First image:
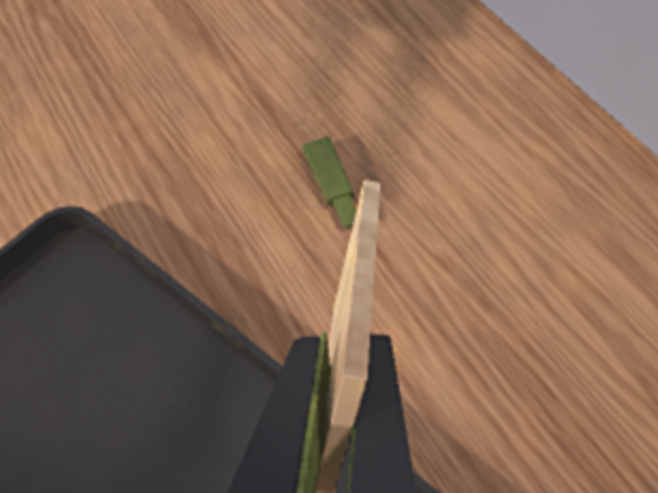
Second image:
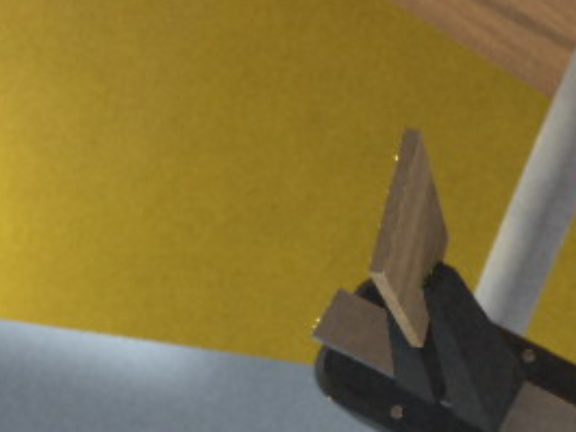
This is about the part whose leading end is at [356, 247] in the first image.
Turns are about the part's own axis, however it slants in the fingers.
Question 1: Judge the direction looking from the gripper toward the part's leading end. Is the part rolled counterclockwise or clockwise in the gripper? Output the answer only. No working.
clockwise
